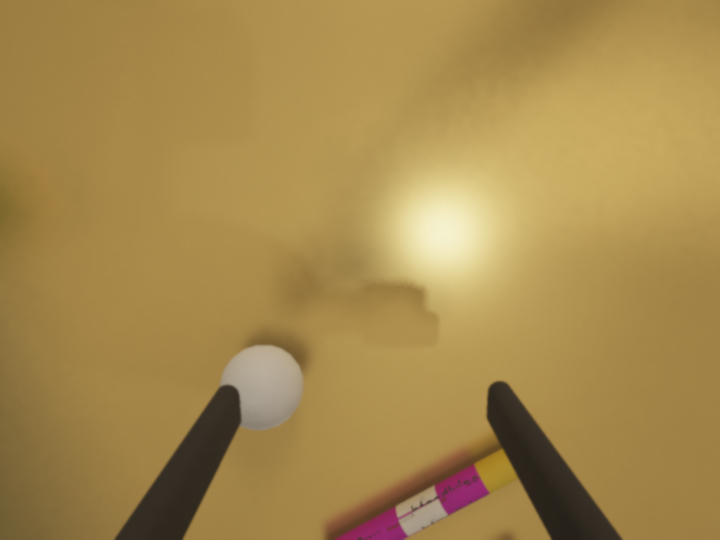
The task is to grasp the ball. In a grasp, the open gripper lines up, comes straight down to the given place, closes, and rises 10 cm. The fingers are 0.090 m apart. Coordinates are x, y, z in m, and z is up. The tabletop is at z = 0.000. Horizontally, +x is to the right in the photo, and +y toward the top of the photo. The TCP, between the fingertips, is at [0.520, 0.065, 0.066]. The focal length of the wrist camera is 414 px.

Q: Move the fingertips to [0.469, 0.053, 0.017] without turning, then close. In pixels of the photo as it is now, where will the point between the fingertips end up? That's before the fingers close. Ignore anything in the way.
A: [259, 374]

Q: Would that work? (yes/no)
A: yes

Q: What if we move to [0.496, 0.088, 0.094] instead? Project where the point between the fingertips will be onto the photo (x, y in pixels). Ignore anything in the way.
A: [280, 380]

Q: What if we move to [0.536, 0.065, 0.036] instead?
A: [399, 367]
